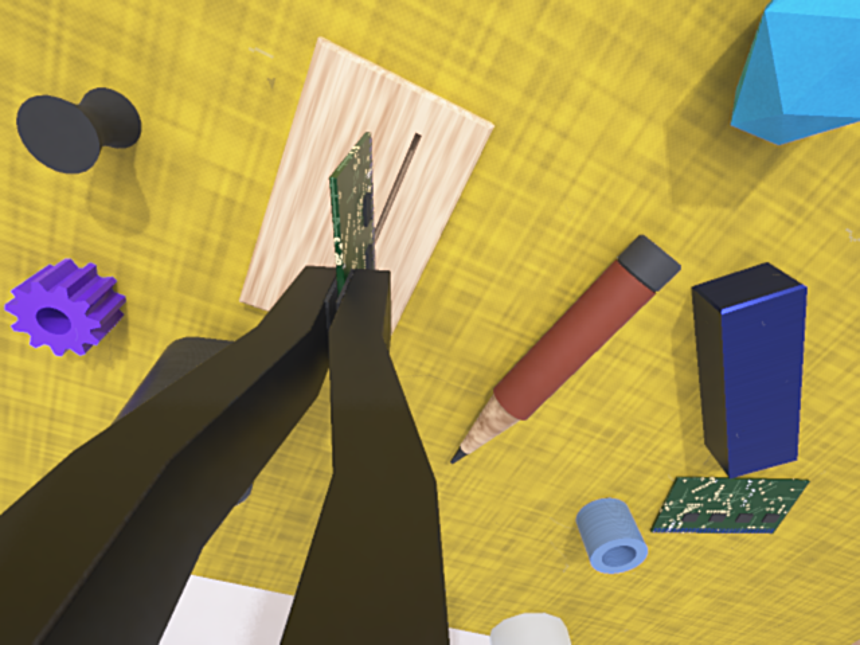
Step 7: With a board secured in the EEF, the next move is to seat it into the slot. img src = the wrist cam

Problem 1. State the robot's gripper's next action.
Swing the board's rear end 7° right and 3° towards the camera, pivoting on its leading end. Turn it 23° clockwise, as seen from its rear end. Then push it straight in.

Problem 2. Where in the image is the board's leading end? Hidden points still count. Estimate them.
(372, 250)

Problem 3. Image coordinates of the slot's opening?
(374, 237)

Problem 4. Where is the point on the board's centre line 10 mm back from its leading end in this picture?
(366, 266)

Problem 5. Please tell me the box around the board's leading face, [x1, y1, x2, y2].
[365, 136, 378, 340]

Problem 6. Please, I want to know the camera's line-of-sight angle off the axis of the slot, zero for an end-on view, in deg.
21°

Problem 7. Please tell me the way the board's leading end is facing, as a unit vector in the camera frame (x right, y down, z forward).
[0.07, -0.55, 0.83]

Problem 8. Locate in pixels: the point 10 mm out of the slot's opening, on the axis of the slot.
(373, 250)

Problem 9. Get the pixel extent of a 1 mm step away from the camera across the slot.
3.1

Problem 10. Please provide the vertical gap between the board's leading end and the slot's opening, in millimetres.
10 mm

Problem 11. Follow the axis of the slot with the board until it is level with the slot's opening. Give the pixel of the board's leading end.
(374, 237)

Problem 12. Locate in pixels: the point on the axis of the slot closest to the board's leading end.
(373, 250)

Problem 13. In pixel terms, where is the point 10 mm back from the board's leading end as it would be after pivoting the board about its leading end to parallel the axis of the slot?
(371, 265)
